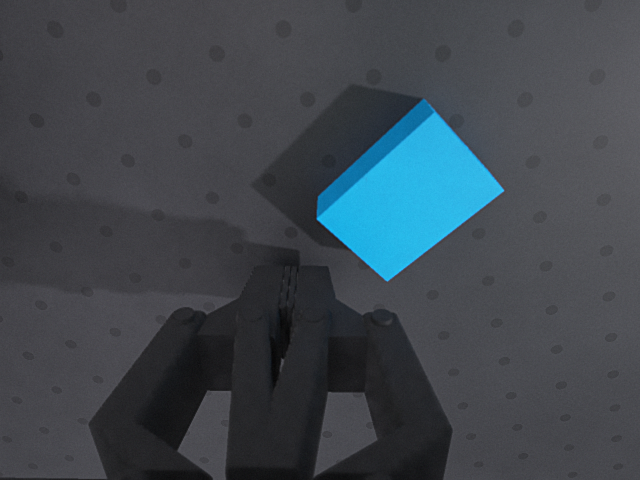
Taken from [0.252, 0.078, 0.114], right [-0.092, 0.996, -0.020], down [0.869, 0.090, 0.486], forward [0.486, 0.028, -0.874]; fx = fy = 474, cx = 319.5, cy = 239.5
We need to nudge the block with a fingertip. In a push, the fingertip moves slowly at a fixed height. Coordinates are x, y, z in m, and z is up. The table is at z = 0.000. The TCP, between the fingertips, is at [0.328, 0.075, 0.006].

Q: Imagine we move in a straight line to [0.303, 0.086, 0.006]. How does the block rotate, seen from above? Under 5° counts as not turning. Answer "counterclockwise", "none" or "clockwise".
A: clockwise

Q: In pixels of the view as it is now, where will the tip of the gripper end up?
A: [339, 212]

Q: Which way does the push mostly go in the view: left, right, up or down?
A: up

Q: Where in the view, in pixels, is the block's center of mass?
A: [404, 193]

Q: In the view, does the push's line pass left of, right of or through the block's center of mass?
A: Left of it

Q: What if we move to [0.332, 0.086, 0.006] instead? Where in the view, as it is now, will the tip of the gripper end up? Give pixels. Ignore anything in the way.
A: [329, 306]

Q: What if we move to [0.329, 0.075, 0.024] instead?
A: [287, 334]

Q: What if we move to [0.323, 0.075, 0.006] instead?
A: [293, 276]
